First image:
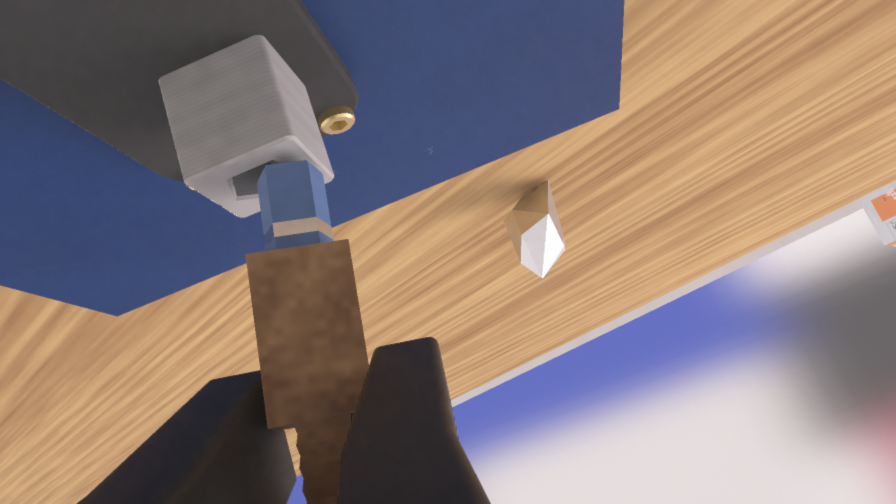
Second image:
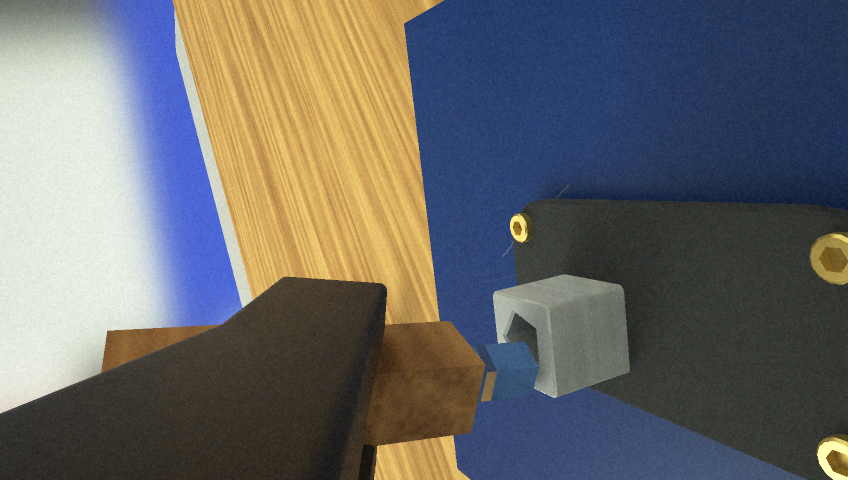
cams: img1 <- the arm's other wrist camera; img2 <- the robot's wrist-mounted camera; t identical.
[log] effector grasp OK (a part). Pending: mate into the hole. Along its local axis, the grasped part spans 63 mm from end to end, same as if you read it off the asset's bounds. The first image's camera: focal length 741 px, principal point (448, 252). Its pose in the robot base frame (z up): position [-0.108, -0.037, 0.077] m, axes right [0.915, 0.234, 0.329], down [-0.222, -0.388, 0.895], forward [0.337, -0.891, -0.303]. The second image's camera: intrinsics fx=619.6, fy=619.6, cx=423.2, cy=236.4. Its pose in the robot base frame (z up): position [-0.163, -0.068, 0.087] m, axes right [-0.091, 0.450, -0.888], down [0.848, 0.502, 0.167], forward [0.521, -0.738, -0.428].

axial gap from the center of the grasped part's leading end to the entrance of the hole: 1 mm
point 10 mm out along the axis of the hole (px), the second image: (471, 357)
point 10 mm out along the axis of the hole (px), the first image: (284, 247)

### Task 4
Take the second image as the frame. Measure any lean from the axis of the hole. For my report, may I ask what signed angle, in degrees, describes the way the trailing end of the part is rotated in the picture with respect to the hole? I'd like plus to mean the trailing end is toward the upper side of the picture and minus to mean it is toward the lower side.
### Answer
+10.0°

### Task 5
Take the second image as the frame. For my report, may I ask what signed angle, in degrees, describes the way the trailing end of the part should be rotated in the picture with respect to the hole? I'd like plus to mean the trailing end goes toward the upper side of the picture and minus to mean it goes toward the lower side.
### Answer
-10.0°
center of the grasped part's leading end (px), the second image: (524, 368)
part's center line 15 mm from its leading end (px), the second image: (443, 376)
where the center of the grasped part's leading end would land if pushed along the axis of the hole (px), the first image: (287, 166)
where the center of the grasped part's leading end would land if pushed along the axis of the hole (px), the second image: (529, 367)
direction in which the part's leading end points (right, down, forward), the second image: [0.92, 0.00, 0.39]
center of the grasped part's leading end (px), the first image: (288, 172)
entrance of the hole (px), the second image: (521, 342)

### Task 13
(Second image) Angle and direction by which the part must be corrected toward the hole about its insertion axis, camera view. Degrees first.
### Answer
17.5° counterclockwise
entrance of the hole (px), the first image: (264, 181)
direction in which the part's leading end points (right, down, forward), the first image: [-0.19, -0.96, 0.23]

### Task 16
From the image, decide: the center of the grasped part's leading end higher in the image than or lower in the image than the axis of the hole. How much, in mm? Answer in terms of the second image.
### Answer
4 mm lower

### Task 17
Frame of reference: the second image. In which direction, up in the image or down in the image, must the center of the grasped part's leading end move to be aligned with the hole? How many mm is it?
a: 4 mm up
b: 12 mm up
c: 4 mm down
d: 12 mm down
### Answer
a

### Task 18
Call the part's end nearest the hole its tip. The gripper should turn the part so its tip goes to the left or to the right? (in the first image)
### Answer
So the tip goes to the left.

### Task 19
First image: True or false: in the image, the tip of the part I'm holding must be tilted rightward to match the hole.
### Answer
False
